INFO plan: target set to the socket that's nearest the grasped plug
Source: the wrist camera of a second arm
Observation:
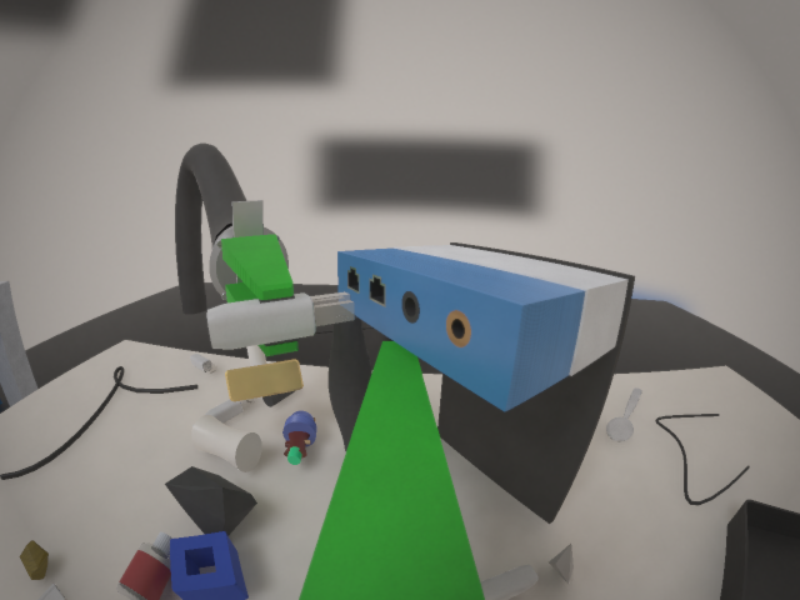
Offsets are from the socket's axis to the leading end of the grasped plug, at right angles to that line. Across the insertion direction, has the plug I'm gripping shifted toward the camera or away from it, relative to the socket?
It has shifted toward the camera.

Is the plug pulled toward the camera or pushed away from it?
pulled

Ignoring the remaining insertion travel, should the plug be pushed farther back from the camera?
Yes.

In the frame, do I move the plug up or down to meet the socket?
up
